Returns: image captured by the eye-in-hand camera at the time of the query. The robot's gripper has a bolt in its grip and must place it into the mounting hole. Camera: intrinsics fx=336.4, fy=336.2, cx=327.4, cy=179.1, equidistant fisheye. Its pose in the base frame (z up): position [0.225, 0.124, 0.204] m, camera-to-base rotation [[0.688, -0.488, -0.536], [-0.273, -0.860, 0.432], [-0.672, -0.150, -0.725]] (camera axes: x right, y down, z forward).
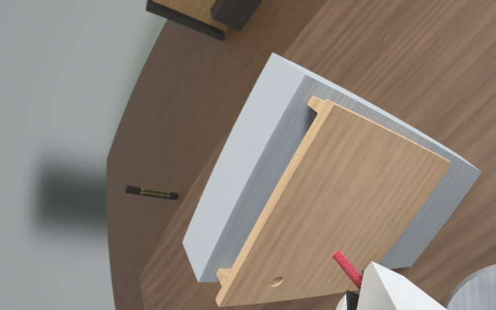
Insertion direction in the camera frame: [-0.54, -0.57, 0.62]
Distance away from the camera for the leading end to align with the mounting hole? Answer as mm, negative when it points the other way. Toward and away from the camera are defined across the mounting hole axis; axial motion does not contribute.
+17
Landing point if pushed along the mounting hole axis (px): [311, 223]
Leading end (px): [336, 253]
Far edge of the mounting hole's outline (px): [278, 284]
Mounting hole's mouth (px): [276, 281]
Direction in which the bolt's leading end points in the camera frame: [-0.54, -0.57, 0.62]
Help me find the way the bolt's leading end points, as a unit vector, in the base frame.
[-0.43, 0.90, 0.00]
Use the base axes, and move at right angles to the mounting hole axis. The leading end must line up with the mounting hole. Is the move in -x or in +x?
-x
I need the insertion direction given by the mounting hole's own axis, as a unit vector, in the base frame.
[-0.43, 0.90, 0.00]
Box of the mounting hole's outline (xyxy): [270, 277, 282, 286]
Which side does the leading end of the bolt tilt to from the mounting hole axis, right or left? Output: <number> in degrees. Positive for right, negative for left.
0
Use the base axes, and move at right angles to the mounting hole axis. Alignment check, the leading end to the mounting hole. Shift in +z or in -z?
-z
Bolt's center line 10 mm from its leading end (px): [357, 279]
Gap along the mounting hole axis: 14 mm
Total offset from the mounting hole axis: 27 mm
